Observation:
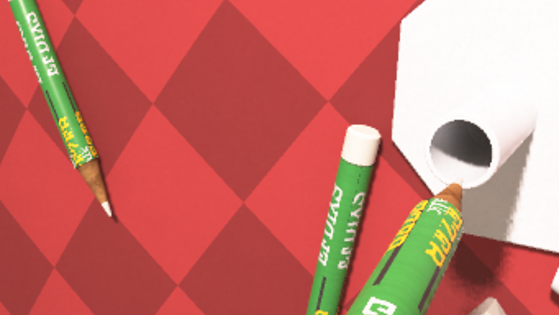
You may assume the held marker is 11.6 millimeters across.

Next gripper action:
Tilt the held marker's tail end 4.1° left and 6.3° up in the image, pivoting on its leading end. Move the held marker 2.0 mm left and 5.1 mm up in the image. Then slide it straight in.
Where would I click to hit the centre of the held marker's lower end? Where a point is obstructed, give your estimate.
(460, 180)
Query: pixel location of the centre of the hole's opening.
(460, 151)
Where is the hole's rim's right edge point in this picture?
(492, 154)
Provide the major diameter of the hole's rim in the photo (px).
65
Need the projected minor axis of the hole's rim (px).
61
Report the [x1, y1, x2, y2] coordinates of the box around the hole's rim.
[429, 119, 492, 183]
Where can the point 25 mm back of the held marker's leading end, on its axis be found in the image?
(436, 224)
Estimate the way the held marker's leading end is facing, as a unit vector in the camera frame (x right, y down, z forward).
[0.25, -0.44, 0.86]
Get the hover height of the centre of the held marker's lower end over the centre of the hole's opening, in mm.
7.3
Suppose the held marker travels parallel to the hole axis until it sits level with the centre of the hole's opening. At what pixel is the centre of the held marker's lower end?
(468, 172)
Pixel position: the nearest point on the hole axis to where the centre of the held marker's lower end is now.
(452, 158)
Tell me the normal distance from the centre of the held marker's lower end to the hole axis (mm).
5.5
